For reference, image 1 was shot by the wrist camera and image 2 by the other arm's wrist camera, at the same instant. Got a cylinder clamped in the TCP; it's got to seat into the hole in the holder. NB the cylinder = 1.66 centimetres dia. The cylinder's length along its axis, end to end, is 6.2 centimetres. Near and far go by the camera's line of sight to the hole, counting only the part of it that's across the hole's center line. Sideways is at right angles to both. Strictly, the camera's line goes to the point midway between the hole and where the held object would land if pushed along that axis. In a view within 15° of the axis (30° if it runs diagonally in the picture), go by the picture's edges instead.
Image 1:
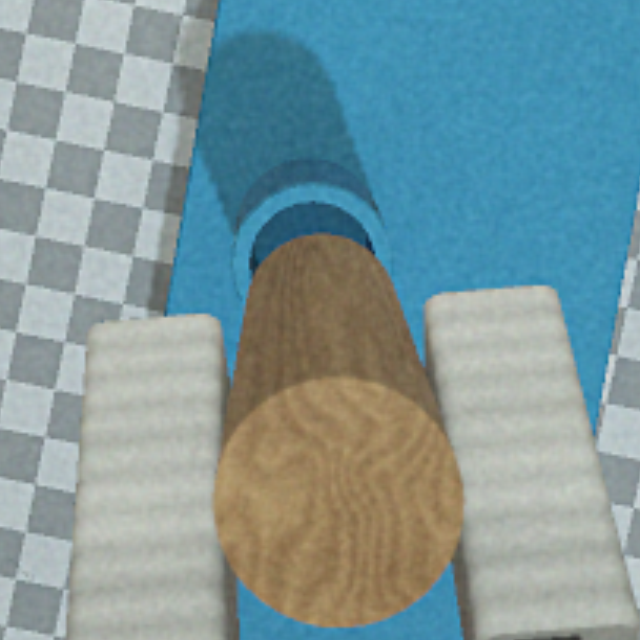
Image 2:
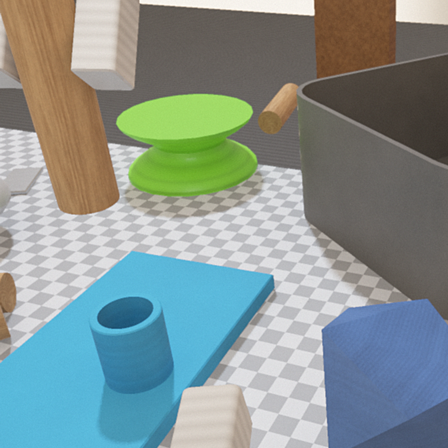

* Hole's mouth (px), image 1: [312, 263]
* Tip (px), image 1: [321, 309]
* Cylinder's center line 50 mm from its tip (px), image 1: [333, 447]
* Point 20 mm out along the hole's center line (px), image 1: [316, 297]
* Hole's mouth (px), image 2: [125, 312]
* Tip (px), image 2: [89, 200]
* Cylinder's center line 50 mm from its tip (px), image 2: [41, 20]
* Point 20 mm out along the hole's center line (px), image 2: [112, 260]
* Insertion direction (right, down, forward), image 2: [0.00, 0.86, 0.51]
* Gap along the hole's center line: 43.0 mm
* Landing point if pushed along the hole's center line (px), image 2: [120, 319]
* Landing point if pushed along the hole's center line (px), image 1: [311, 234]
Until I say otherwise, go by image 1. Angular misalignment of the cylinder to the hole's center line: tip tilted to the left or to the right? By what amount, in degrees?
Right, 1°
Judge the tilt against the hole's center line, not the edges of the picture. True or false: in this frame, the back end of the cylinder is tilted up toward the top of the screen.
True
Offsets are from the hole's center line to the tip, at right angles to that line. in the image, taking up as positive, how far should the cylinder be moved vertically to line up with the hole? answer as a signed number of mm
-4.1 mm
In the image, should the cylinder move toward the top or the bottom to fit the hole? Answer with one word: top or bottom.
bottom
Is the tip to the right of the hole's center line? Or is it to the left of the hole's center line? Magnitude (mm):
Left, 0.1 mm
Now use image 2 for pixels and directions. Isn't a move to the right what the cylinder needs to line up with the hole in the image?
Yes
